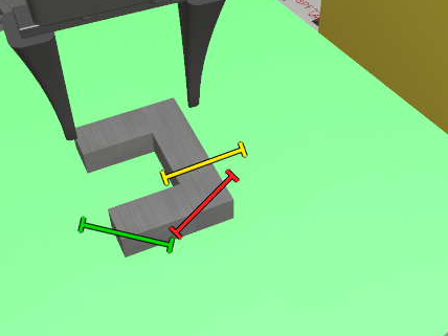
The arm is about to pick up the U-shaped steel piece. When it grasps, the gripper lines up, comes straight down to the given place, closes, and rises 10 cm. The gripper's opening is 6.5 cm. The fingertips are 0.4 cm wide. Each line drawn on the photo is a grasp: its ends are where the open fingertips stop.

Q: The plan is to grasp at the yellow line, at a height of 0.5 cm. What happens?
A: It's held firmly, and lifts cleanly.
